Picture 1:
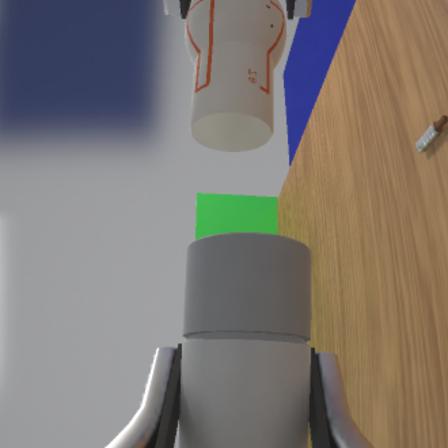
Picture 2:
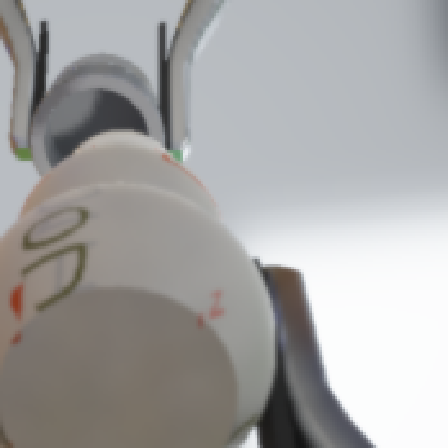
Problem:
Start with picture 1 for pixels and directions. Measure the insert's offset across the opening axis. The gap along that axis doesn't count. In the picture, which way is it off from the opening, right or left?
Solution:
left
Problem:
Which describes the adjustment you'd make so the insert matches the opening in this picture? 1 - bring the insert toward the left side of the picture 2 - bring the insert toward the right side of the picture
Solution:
2
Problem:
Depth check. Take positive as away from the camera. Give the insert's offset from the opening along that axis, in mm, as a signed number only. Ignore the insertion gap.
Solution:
+2.4
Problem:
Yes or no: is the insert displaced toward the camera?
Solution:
No
